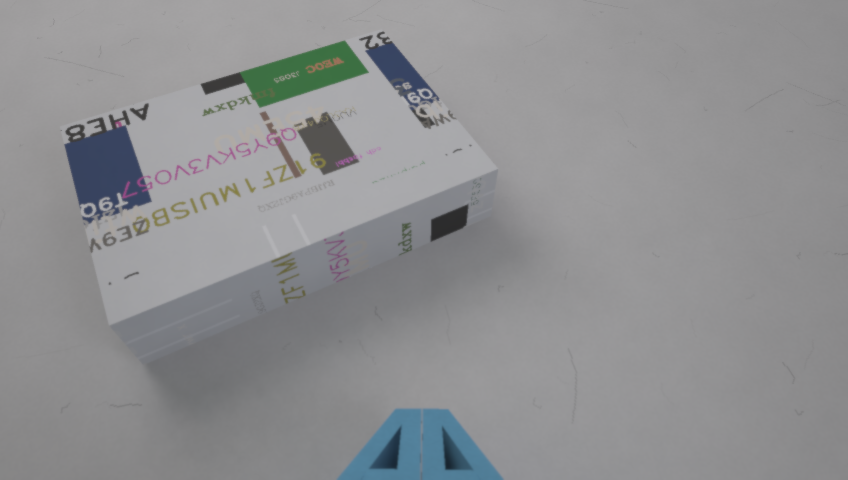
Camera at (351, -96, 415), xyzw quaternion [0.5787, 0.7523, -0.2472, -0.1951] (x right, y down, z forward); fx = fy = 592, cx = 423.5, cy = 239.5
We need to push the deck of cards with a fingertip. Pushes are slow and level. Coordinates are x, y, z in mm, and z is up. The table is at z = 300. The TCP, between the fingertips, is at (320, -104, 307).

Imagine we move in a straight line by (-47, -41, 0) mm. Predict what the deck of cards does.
It slides along with almost no turn.
